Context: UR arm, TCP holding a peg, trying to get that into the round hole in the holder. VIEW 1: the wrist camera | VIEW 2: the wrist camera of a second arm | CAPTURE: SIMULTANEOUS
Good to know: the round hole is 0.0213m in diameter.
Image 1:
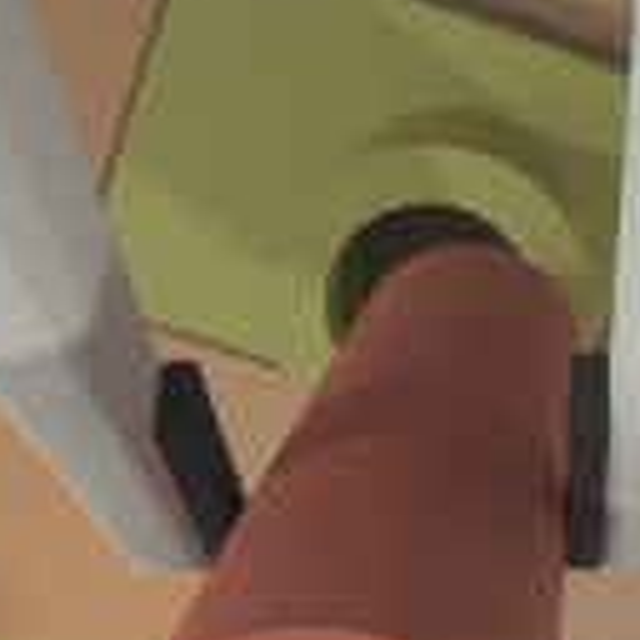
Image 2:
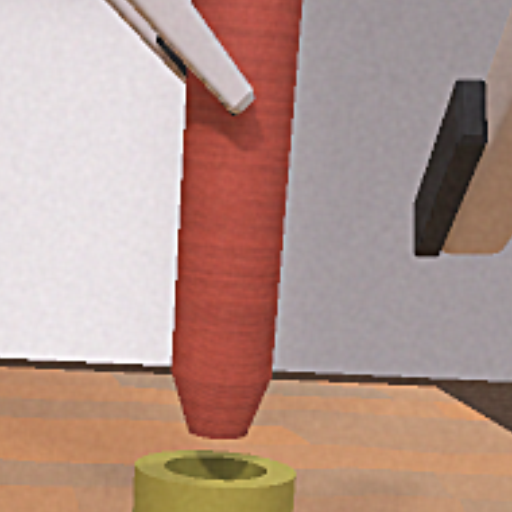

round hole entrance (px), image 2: (215, 467)
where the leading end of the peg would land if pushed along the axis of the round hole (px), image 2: (215, 462)
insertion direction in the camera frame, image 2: [-0.07, 0.95, 0.31]
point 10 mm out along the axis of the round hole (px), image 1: (421, 325)
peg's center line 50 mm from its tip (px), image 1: (427, 481)
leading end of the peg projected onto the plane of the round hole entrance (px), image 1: (480, 307)
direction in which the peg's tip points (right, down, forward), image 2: [-0.07, 0.93, 0.35]
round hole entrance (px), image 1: (427, 303)
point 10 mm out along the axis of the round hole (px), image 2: (218, 419)
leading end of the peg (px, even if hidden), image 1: (478, 321)
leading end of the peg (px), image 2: (217, 432)
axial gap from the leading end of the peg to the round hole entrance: 6.3 mm
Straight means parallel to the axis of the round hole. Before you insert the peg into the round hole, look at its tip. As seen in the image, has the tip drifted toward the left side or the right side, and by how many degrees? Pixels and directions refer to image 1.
The right side, 2 degrees
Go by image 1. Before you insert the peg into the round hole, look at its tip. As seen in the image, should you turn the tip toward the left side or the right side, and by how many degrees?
The left side, 2 degrees
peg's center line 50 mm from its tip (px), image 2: (234, 180)
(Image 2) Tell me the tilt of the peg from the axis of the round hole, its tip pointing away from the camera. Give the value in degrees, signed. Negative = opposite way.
2
